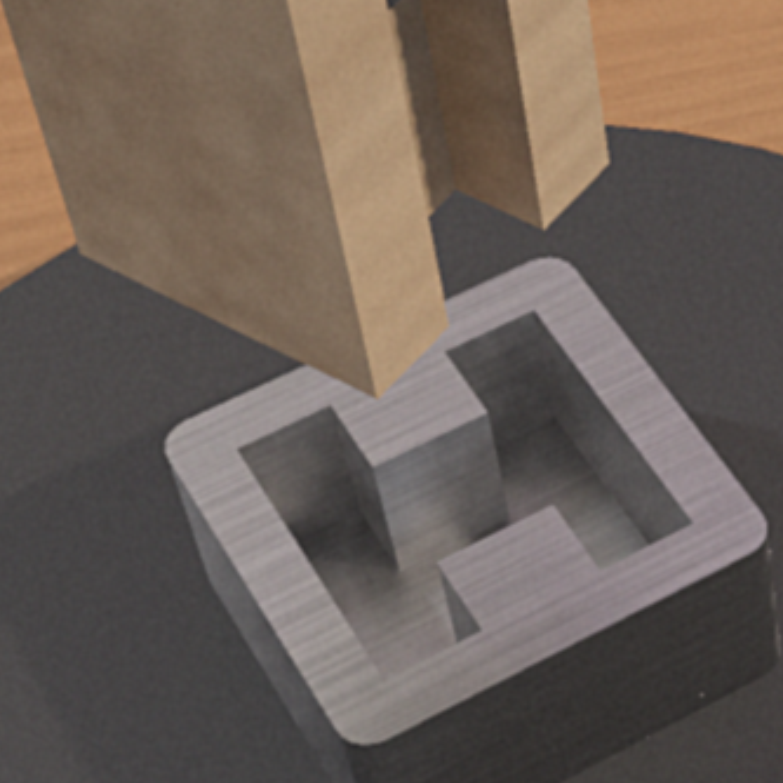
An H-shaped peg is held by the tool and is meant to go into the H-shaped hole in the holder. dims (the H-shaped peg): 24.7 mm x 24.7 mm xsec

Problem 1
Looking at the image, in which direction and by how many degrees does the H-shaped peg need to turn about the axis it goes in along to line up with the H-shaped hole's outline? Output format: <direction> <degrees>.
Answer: clockwise 26
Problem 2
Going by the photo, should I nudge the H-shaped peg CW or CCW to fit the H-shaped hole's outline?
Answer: Nudge it 26° CW.
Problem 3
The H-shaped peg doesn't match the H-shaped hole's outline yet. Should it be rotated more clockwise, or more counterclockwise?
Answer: It should be rotated more clockwise.
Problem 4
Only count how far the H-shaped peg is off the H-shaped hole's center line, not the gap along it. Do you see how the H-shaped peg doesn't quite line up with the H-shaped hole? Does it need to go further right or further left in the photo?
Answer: It needs to go further right.
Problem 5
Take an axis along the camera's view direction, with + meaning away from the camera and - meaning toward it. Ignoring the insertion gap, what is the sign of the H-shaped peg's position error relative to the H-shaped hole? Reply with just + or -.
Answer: -
